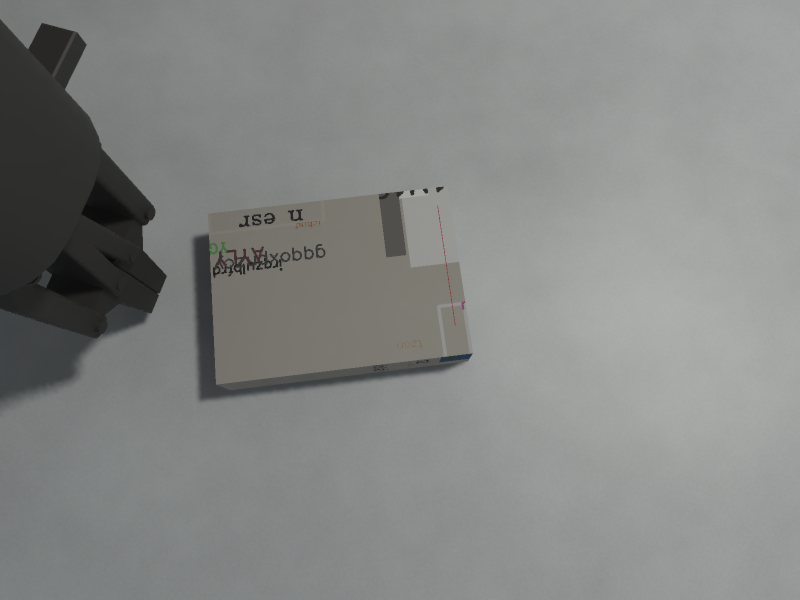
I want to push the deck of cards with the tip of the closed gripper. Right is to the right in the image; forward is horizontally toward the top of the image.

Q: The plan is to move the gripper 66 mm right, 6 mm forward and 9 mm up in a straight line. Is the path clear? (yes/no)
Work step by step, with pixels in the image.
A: Path of the gripper's tip: (138, 288) to (308, 264)
Height above the table: 9 mm to 18 mm
After 19 mm, a finger hits the deck of cards at (210, 260).
Answer: no
